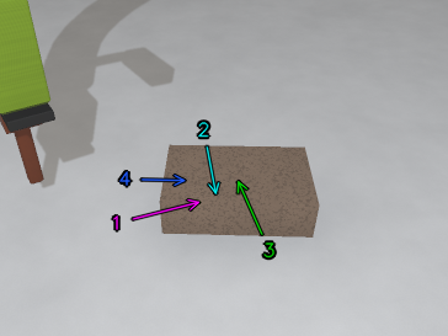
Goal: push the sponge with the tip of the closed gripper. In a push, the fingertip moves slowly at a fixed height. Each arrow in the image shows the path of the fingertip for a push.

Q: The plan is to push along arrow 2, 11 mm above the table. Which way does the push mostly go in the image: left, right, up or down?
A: down

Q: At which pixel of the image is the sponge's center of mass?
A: (236, 188)

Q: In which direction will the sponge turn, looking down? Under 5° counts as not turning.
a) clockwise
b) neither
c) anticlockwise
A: c
